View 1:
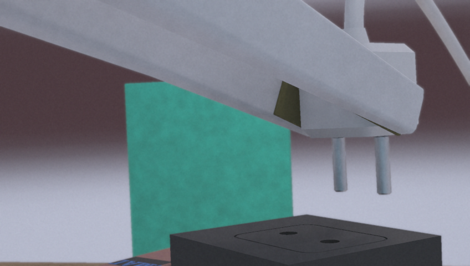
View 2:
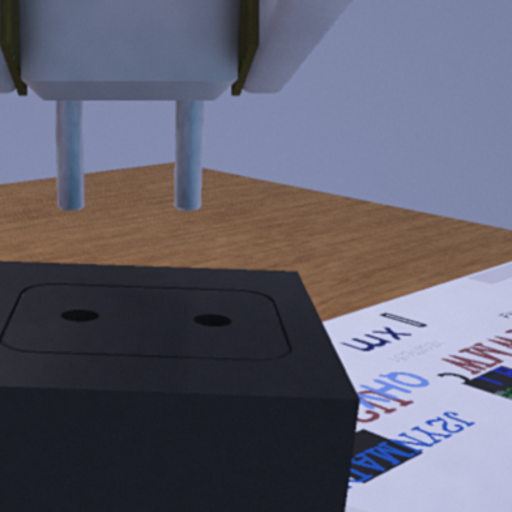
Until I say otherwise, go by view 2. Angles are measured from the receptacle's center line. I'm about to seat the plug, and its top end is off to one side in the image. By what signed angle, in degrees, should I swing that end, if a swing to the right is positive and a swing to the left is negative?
2°

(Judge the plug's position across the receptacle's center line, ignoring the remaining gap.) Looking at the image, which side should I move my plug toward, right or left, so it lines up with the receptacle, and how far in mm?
Right, 3 mm

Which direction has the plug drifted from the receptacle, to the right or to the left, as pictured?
It has drifted to the left.

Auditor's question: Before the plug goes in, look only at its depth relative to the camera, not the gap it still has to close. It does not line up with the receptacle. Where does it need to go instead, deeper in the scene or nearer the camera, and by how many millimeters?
Nearer the camera, 25 mm

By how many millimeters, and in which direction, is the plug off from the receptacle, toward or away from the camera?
25 mm away from the camera
